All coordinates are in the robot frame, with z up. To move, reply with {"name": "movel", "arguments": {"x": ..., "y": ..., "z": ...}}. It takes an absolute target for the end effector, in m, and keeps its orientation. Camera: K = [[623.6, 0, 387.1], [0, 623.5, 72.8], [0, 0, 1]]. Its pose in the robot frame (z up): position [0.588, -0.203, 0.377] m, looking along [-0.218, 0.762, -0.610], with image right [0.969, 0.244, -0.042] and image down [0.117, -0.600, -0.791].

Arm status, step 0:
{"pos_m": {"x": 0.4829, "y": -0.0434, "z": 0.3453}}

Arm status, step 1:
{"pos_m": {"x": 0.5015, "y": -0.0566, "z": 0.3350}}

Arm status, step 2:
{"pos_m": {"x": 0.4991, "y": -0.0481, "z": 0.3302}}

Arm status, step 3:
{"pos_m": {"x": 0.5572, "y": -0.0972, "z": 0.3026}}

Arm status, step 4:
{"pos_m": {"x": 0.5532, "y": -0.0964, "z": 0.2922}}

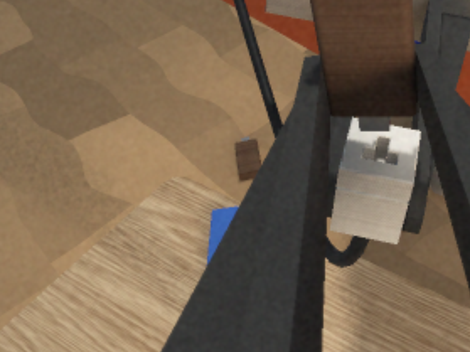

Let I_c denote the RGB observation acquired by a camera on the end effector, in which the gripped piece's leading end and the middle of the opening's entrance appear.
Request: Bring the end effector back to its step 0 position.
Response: {"name": "movel", "arguments": {"x": 0.4829, "y": -0.0434, "z": 0.3453}}
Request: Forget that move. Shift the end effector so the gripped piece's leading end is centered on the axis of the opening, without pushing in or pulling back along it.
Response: {"name": "movel", "arguments": {"x": 0.5558, "y": -0.0980, "z": 0.2917}}
